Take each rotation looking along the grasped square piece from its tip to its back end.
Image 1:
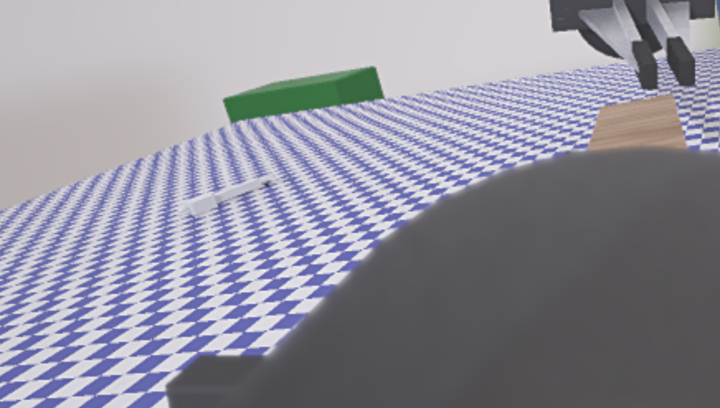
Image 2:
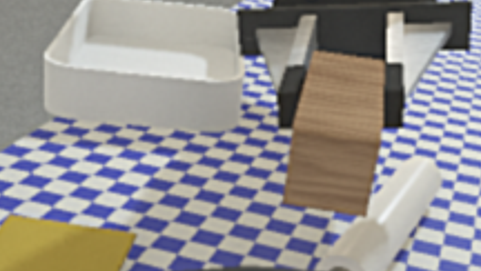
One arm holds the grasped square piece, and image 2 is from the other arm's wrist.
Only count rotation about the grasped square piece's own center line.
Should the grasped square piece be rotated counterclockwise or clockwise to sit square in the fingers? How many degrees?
10.2° counterclockwise

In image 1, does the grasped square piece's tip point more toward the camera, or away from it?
Away

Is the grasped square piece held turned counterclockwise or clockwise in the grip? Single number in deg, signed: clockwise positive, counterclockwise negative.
+10.2
